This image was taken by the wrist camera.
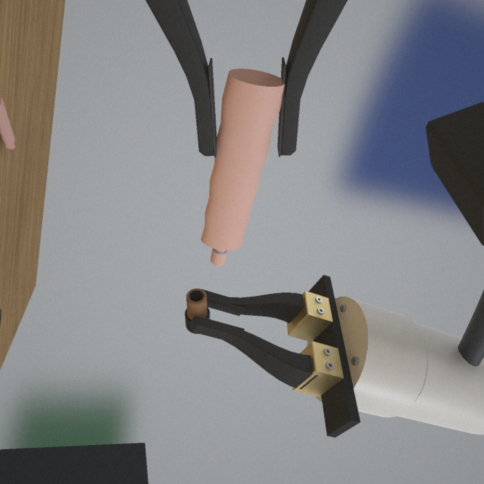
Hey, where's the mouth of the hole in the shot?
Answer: (196, 295)

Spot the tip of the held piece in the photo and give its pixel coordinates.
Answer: (217, 260)

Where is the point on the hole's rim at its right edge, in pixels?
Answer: (203, 295)

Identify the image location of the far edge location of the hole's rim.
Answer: (196, 290)

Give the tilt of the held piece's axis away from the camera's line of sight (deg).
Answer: 37 degrees

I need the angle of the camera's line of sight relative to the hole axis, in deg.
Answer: 39 degrees

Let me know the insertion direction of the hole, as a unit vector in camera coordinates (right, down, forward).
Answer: [-0.04, 0.73, 0.68]

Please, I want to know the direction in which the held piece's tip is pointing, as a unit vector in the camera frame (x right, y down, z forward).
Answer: [-0.17, 0.64, 0.75]

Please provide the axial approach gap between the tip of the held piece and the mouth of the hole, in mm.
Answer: 30.3 mm

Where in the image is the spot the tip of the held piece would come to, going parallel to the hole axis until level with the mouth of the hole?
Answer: (217, 303)

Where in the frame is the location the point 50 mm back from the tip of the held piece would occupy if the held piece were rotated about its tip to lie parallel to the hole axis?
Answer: (217, 161)

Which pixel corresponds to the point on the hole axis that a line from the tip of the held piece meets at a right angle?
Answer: (193, 252)

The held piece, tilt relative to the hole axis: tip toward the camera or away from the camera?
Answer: Away

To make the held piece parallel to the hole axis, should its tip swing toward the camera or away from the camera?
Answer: Toward

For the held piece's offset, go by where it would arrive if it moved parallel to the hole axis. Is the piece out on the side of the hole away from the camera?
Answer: No

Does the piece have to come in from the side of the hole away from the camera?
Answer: No

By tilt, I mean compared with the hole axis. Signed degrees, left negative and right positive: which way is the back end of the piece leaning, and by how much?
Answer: +7°

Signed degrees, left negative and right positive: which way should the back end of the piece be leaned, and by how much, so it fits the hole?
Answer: -7°
